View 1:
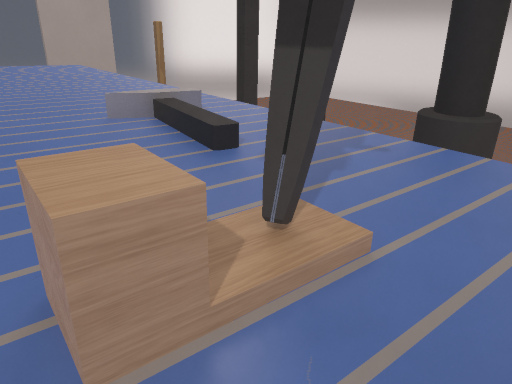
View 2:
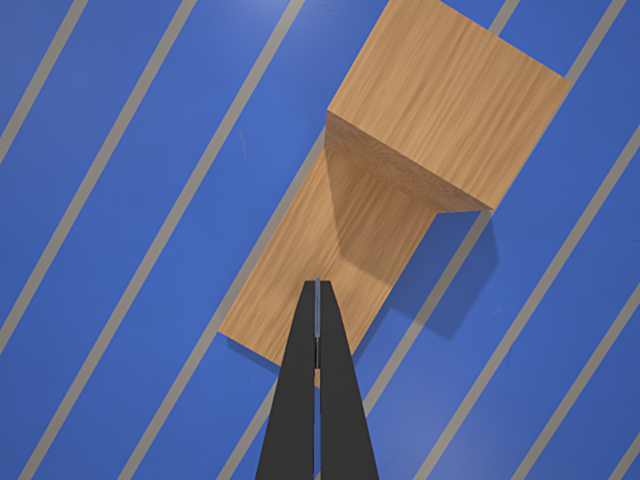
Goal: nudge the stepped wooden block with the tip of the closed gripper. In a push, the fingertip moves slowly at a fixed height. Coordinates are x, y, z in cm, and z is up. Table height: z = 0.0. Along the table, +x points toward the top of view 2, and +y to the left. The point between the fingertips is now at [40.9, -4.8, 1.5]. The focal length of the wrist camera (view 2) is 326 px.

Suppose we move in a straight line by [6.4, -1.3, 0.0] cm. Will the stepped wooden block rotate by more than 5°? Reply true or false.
true

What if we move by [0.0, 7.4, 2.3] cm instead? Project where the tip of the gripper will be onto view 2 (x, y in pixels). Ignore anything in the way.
[104, 307]

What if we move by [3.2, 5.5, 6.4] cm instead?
[60, 209]
